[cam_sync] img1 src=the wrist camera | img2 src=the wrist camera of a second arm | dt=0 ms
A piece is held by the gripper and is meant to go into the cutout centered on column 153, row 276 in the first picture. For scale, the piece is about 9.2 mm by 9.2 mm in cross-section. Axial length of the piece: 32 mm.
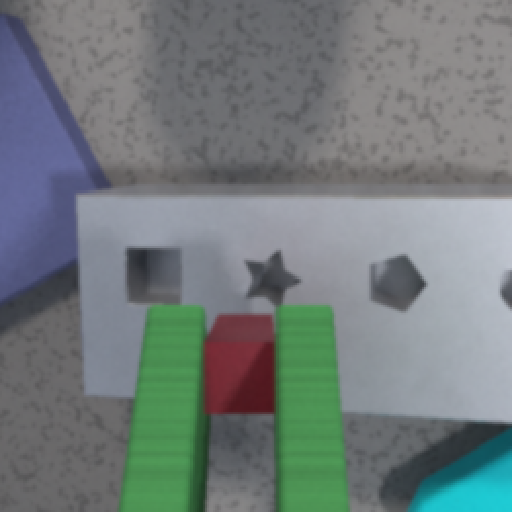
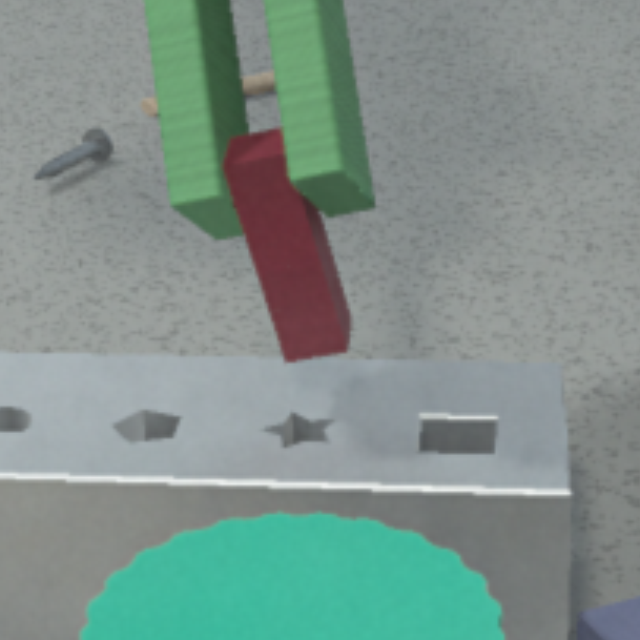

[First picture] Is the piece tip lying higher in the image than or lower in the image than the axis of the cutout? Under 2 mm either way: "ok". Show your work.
Tip at [245, 341], cutout at [153, 276]
Gap along the axis ≈ 9.8 mm
Pushed straight in, it lands at [259, 328]
Its miss has a component of 46.7 px down in the image
Scale that way ≈ 5.4 px/mm
Offset = 46.7 / 5.4 = 8.6 mm
Answer: Lower
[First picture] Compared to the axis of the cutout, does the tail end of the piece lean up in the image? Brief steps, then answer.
Tip at [245, 341]
30 mm back along its center line: [240, 375]
If it were straight, that would be at [189, 398]
The difference has a component of 24.8 px up in the image
At about 7.39 px/mm, that's 24.8 / 7.39 = 3.4 mm
Its tail end leans asin(3.4 / 30) = 7° that way, so its tip points down in the image
Answer: Yes
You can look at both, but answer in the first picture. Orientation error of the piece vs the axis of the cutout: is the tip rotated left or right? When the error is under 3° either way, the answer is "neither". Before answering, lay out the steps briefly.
Tip at [245, 341]
30 mm back along its center line: [240, 375]
If it were straight, that would be at [189, 398]
The difference has a component of 48.6 px right
At about 7.36 px/mm, that's 48.6 / 7.36 = 6.6 mm
Its tail end leans asin(6.6 / 30) = 13° that way, so its tip points left
Answer: Left
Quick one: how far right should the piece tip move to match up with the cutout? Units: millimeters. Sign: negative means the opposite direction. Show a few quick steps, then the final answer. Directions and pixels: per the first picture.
Tip at [245, 341], cutout at [153, 276]
Gap along the axis ≈ 9.8 mm
Pushed straight in, it lands at [259, 328]
Its miss has a component of 105.7 px right
Scale that way ≈ 5.28 px/mm
Offset = 105.7 / 5.28 = 20.0 mm
Answer: -20.0
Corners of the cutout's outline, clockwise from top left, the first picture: [125, 247], [179, 248], [181, 305], [127, 303]
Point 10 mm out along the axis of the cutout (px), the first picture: [132, 286]
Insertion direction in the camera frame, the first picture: [0.22, -0.13, 0.97]
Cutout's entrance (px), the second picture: [457, 434]
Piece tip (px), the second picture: [319, 340]
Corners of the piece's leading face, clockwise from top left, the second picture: [291, 330], [352, 318], [348, 352], [285, 363]
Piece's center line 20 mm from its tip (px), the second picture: [281, 220]
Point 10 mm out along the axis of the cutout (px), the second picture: [457, 369]
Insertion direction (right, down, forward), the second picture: [0.05, 0.93, 0.36]
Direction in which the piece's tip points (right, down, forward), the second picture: [0.29, 0.86, 0.42]
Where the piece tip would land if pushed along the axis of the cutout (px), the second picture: [321, 401]
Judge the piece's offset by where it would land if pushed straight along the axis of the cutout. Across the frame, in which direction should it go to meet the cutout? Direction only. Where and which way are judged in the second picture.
right
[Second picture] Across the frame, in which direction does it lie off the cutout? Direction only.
left
